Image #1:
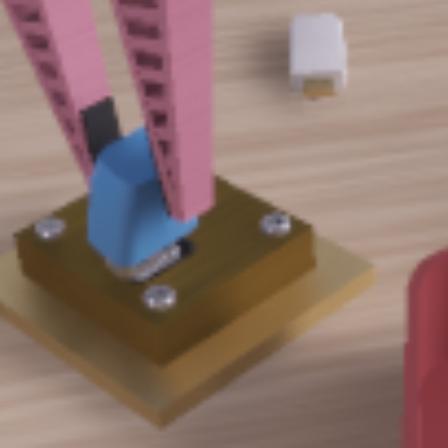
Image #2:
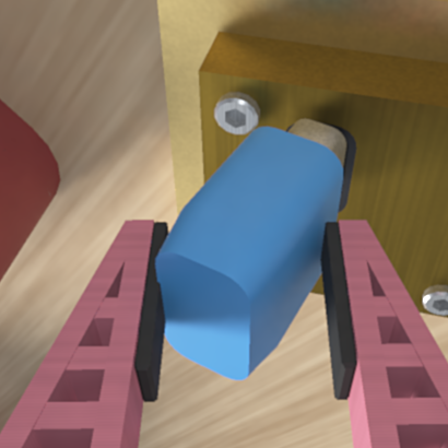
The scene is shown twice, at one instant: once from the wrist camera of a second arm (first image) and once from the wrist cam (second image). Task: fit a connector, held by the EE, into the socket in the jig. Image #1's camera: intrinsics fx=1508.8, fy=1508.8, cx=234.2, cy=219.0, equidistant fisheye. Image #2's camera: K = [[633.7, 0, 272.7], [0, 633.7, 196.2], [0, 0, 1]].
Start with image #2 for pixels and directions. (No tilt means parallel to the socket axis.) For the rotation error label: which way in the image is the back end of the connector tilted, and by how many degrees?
Left, 16°
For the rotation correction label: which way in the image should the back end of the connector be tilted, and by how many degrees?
Right, 16°
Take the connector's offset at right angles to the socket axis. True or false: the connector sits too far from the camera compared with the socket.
False
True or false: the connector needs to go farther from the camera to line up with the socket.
True
